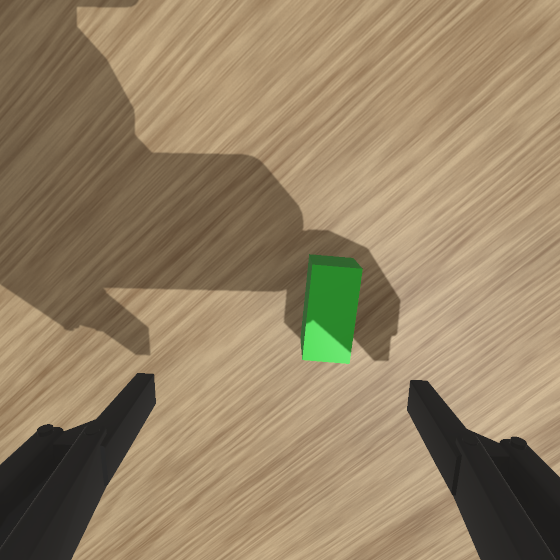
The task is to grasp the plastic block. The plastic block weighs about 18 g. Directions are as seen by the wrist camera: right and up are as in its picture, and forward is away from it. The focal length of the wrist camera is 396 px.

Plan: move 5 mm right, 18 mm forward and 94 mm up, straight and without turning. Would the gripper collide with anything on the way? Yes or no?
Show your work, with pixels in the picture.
Path of the gripper's tip: (281, 392) to (291, 183)
Height above the table: 28 mm to -12 mm
After 68 mm, a finger hits the table at (405, 258).
Answer: Yes
